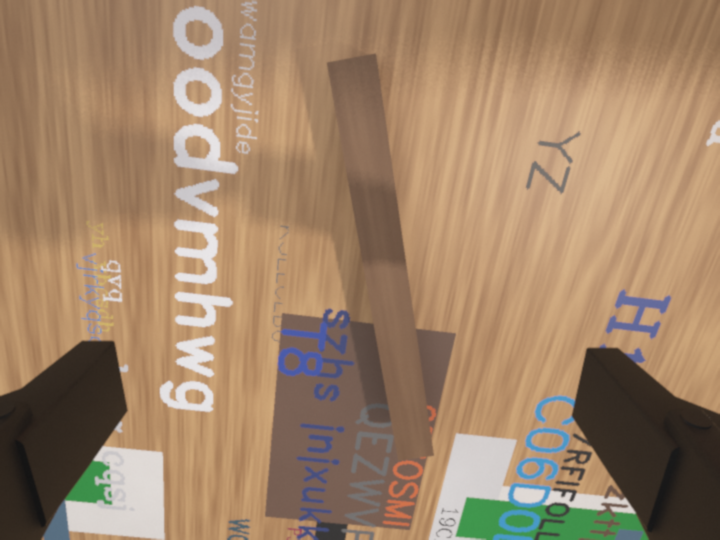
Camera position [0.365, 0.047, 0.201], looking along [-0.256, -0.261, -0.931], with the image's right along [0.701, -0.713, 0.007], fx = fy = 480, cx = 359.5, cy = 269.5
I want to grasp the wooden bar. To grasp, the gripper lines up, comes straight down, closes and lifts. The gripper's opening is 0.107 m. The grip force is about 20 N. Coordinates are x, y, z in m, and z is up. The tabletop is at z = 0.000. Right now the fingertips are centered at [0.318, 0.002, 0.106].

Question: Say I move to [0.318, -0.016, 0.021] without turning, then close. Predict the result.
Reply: It's held firmly, and lifts cleanly.

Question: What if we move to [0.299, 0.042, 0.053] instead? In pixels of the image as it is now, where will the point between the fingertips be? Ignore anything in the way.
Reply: [226, 248]

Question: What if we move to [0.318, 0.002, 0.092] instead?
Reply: [352, 350]

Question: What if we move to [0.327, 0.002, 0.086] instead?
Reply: [375, 316]

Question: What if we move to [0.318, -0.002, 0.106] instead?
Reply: [363, 390]
